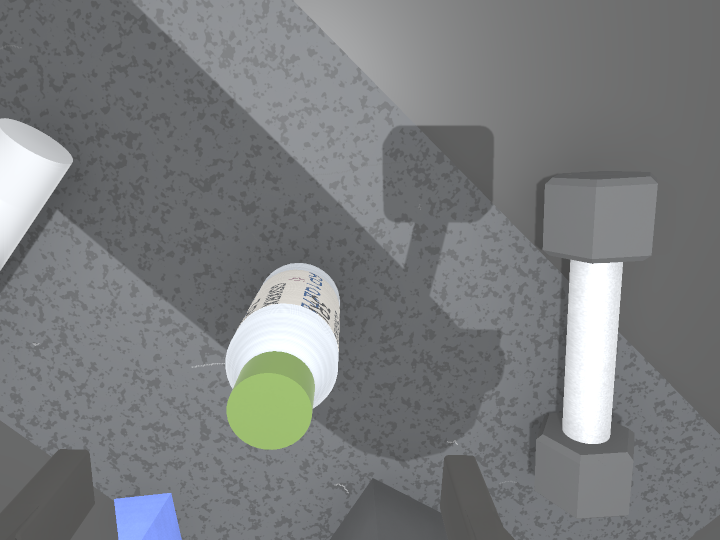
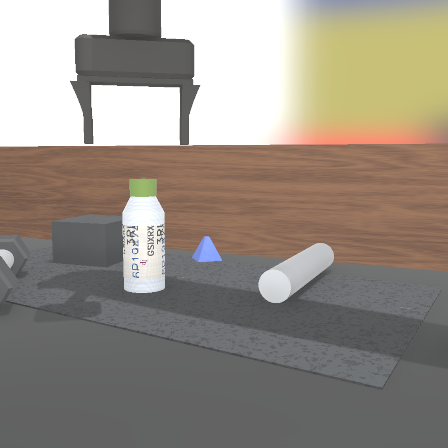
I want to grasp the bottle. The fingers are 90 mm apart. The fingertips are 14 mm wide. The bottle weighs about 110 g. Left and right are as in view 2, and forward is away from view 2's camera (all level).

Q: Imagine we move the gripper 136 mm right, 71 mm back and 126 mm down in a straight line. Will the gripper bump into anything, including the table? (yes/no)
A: no
